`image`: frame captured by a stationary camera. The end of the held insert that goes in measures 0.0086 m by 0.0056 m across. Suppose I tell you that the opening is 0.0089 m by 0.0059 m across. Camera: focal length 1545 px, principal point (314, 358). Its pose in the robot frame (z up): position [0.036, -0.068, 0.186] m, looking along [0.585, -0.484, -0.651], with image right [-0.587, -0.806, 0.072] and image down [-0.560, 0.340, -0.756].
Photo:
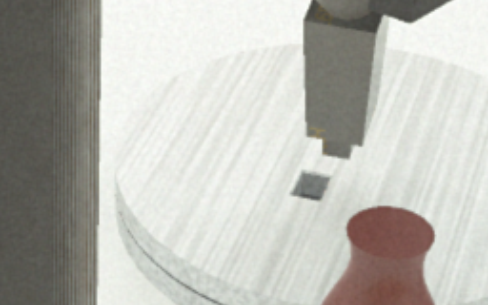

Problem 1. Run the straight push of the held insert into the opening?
No. Tilt the held insert's top 6.7° away from the camera, pivoting on its lower end. Move the held insert 5.1 mm left and 4.5 mm toward the camera. Then push it straight in.

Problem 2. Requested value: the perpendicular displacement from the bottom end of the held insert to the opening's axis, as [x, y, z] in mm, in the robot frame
[-0.3, 6.8, 0.0]

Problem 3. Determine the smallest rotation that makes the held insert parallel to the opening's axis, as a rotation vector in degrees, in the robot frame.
[5, 4, 0]

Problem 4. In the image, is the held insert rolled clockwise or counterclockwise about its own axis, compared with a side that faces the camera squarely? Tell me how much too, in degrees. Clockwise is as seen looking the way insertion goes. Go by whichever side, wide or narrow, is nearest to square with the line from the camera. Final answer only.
10.5° clockwise

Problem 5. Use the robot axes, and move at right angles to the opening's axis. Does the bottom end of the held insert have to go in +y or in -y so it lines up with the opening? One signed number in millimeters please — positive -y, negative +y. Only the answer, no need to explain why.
-6.8

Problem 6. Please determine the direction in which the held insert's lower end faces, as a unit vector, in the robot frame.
[0.07, -0.09, -0.99]

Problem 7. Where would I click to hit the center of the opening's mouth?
(311, 185)

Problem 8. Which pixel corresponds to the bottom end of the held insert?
(340, 144)

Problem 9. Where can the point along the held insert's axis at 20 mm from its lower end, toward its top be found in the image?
(345, 61)

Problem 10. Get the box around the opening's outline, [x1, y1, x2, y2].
[291, 170, 330, 200]

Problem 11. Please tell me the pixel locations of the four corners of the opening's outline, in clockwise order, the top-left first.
(302, 170), (330, 176), (320, 200), (291, 194)

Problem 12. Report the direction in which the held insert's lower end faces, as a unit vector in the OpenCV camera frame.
[-0.04, 0.68, 0.74]

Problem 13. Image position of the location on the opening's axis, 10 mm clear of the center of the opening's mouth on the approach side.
(314, 142)

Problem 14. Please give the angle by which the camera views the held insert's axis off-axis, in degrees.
50.6

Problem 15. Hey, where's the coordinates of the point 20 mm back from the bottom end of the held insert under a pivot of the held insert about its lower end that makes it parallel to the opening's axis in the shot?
(349, 55)

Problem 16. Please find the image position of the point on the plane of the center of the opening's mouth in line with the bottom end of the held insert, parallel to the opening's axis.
(337, 174)
